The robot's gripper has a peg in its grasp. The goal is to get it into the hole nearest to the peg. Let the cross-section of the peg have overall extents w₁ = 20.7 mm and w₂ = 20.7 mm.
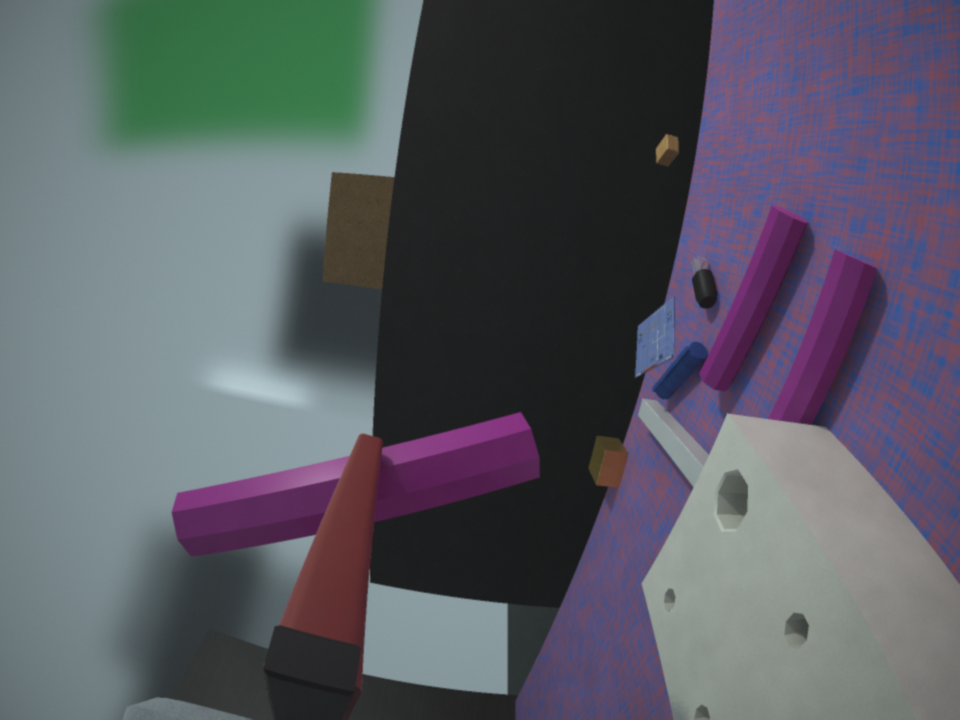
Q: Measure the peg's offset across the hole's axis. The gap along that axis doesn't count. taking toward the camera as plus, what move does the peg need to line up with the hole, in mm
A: -8.4 mm

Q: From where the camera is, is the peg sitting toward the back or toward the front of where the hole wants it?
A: front

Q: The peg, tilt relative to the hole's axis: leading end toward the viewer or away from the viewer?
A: away

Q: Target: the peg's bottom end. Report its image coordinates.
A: [527, 445]

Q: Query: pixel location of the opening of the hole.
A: [730, 501]

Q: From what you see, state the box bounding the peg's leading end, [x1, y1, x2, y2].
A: [515, 412, 539, 477]

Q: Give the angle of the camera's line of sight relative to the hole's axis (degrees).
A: 56 deg

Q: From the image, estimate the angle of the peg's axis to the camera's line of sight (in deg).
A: 76 deg

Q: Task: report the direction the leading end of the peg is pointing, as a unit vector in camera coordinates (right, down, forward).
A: [0.96, -0.23, 0.18]

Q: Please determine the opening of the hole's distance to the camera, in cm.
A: 18.1 cm

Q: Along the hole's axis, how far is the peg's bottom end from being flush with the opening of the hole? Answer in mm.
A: 81.9 mm

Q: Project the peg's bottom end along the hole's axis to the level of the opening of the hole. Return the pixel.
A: [746, 469]

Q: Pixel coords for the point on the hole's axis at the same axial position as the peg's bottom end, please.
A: [518, 482]
